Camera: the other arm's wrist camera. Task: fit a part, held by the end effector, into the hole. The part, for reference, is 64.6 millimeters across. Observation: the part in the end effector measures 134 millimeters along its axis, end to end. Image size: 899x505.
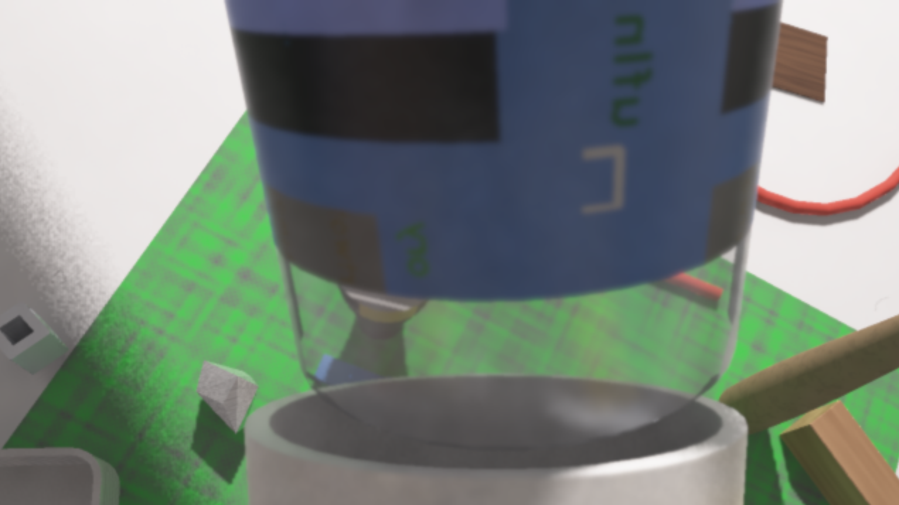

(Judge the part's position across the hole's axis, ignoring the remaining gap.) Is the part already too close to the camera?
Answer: No
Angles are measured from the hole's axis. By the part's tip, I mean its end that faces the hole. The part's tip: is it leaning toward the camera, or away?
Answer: away
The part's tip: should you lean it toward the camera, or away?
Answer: toward
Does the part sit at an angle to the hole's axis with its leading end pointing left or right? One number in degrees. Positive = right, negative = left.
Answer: 2
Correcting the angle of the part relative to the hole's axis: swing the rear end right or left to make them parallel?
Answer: Right
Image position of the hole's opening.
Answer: (496, 409)
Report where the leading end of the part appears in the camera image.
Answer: (514, 335)
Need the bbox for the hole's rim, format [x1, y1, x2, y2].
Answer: [270, 376, 721, 469]
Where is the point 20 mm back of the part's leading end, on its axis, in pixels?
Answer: (510, 207)
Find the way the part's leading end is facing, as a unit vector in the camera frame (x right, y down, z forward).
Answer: [0.04, 0.86, 0.51]
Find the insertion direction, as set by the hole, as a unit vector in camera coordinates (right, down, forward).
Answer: [0.00, 0.99, 0.17]
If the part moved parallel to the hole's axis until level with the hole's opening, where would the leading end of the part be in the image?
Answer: (514, 406)
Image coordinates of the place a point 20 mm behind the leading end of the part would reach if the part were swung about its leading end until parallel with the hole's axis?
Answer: (515, 202)
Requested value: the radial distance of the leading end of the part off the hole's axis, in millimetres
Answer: 3.7
